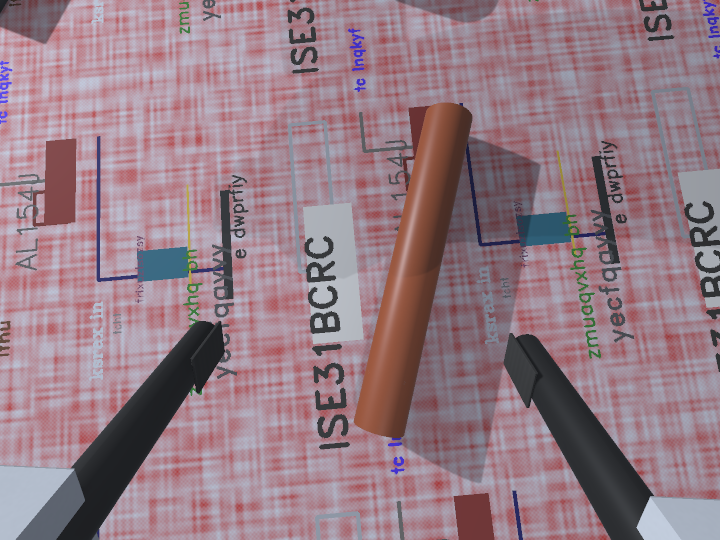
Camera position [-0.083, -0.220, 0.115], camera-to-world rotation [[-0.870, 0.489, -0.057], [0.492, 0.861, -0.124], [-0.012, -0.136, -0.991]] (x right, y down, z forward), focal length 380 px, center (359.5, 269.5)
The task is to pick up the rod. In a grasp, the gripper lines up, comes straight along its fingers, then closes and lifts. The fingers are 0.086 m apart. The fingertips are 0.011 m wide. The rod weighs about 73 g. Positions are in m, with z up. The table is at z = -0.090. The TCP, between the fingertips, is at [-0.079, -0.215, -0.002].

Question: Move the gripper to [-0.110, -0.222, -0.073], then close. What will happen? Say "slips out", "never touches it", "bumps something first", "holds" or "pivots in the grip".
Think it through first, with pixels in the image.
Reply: Open fingertips: [323, 288] and [498, 295]
Their height above the table: 0.017 m
Way in: clear.
The fingers overlap it by 0.012 m from their tips.
Width at the pads: 0.024 m
Once gripped, the pads press on it about 15° from head-on.
Weight: about 73 g
Center of mass: [415, 263]
The pads can hold that.
Answer: holds

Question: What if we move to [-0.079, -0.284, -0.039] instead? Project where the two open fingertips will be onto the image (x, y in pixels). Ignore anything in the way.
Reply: [181, 189] and [385, 196]

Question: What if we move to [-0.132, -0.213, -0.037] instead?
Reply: [373, 273] and [588, 282]
